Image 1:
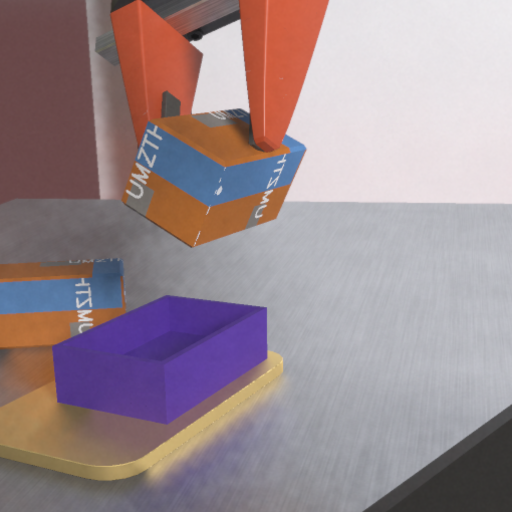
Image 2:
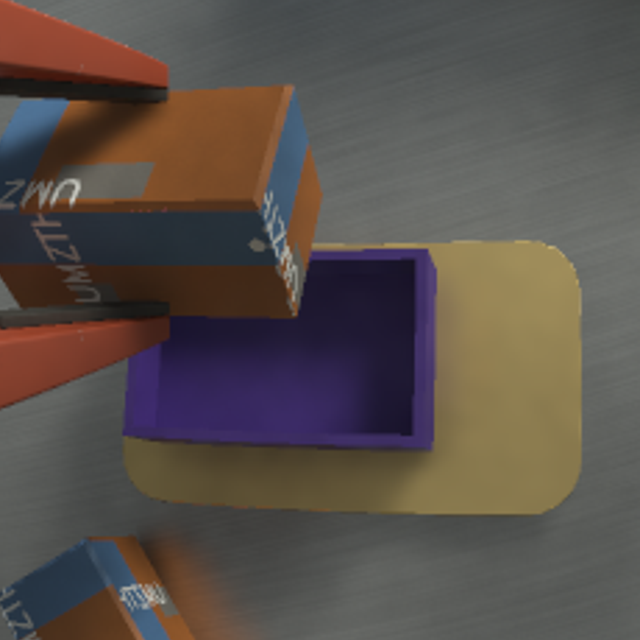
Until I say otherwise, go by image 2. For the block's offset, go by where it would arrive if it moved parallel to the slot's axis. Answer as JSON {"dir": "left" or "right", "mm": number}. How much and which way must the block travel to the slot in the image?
{"dir": "right", "mm": 8}
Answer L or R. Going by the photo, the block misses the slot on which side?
L
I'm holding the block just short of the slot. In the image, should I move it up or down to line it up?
down
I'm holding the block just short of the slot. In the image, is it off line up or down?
up
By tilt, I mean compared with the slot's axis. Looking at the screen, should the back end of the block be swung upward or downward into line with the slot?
downward
